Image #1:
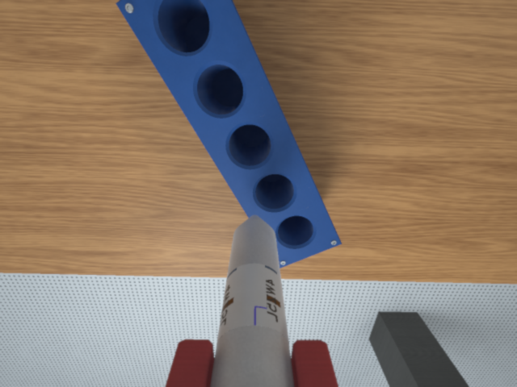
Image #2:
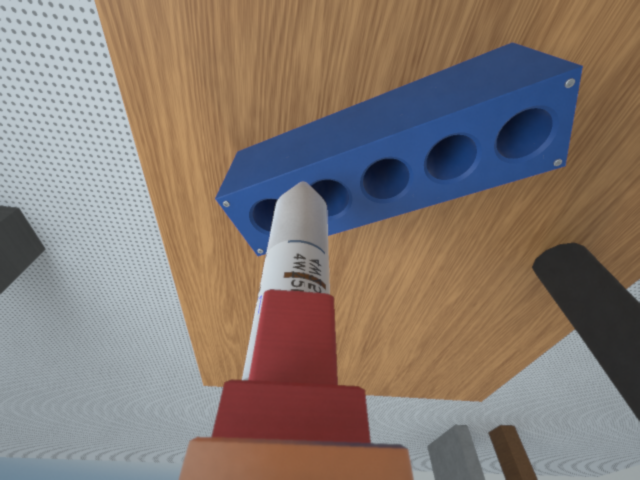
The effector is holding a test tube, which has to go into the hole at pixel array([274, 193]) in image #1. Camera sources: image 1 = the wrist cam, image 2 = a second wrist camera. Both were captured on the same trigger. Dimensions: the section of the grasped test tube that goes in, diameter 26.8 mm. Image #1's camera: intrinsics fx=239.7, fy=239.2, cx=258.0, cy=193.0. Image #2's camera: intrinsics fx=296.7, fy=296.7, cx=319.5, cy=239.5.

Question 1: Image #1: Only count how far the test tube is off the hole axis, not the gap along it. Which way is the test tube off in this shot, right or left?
It's off to the left.
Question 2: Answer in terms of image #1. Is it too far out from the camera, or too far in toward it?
Too far out from the camera, 14.7 mm.
